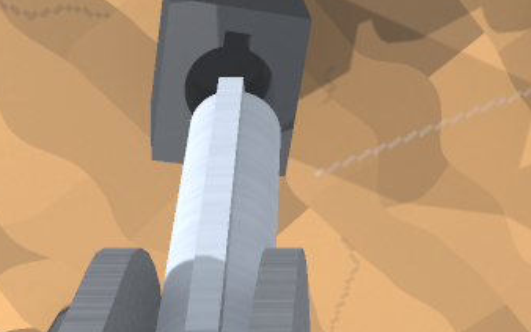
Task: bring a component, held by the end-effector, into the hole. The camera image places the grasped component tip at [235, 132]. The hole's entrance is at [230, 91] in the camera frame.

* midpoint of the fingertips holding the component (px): [220, 318]
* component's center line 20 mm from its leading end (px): [225, 235]
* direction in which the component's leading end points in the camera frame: [-0.05, -0.60, 0.80]
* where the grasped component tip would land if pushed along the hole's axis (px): [231, 113]

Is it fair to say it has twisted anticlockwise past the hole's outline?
Yes

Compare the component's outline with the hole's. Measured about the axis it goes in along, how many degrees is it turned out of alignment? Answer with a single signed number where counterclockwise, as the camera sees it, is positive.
+12 degrees

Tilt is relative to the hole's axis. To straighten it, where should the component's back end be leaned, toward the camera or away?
It should be leaned toward the camera.

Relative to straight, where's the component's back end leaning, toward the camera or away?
It's leaning away from the camera.

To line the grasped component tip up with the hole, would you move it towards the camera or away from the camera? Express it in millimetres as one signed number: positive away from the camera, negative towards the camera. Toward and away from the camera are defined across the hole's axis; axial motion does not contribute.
-2.5

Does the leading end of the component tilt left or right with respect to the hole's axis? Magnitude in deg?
8 degrees right

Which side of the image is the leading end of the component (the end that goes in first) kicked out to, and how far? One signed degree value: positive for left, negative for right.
-8°
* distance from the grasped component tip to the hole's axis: 2.5 mm
